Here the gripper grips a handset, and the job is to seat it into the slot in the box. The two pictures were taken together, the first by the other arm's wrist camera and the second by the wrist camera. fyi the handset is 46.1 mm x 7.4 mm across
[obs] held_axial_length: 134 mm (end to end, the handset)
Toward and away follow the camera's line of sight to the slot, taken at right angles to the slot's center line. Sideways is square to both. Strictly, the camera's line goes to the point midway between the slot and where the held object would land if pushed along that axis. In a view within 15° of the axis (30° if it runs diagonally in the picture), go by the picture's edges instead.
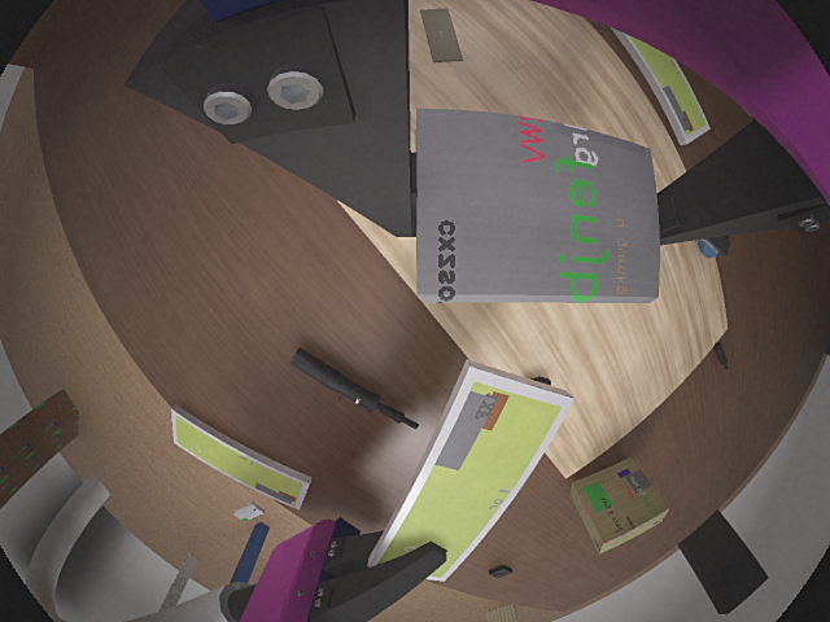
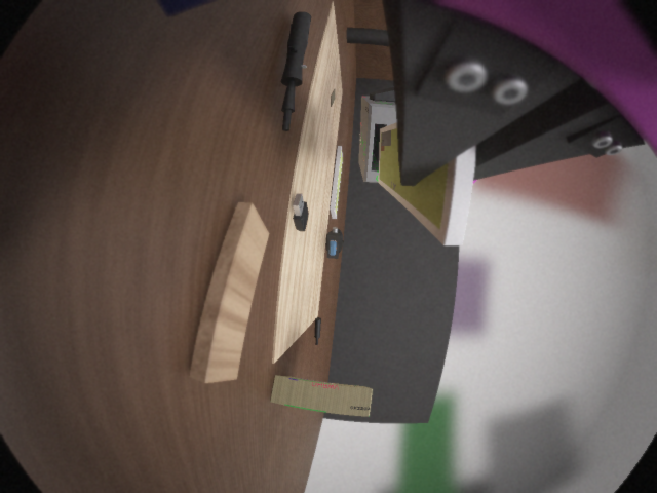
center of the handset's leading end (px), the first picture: (524, 379)
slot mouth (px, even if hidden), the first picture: (543, 297)
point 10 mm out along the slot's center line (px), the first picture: (541, 325)
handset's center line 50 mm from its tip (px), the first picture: (470, 479)
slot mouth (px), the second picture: (378, 148)
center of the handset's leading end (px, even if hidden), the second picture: (383, 156)
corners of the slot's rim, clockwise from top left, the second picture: (375, 124), (386, 124), (381, 171), (371, 170)
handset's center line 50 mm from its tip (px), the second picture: (398, 159)
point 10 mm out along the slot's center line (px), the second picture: (380, 152)
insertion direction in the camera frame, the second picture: [0.01, -0.70, 0.72]
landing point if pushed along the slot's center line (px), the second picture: (377, 144)
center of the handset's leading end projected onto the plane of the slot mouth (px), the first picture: (530, 296)
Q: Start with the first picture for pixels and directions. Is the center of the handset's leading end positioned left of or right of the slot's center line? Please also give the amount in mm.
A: left, 4.7 mm
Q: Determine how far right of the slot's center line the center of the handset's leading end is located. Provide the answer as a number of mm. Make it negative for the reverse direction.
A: -4.7
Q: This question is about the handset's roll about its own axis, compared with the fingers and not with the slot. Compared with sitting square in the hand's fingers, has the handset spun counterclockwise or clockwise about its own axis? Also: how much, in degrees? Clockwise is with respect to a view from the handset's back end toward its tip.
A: clockwise, 1°
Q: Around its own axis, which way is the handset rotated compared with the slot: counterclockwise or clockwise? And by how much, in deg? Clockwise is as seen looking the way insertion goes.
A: 0°
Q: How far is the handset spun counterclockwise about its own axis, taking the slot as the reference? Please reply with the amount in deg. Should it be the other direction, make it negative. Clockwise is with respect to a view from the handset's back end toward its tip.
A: 0
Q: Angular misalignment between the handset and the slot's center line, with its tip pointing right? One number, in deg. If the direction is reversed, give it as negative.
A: 19
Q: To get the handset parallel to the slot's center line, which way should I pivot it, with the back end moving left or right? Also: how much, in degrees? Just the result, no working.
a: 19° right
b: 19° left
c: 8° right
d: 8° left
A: a
